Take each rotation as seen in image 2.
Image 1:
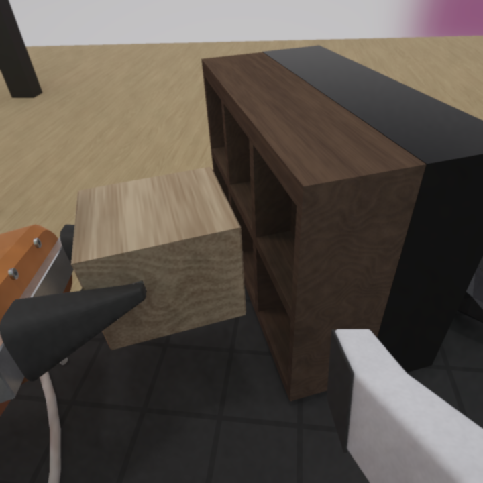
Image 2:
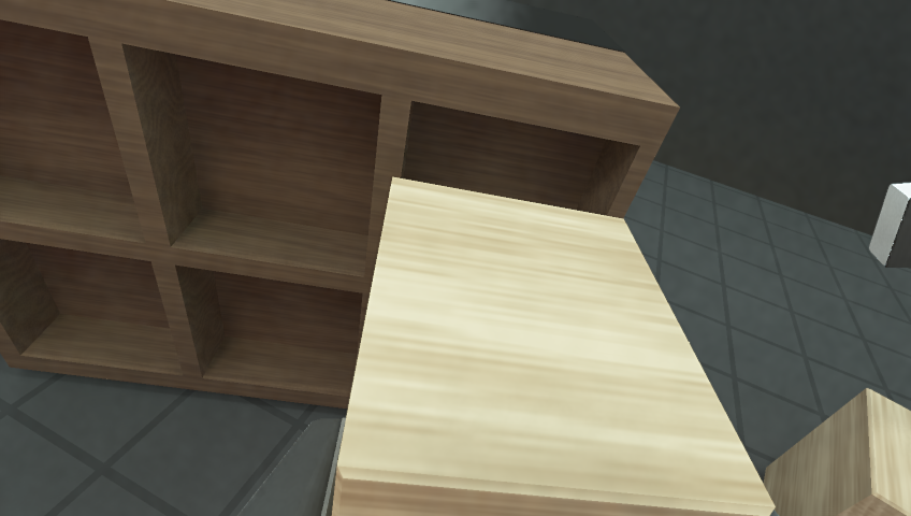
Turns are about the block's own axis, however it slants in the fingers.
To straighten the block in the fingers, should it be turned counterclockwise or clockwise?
counterclockwise
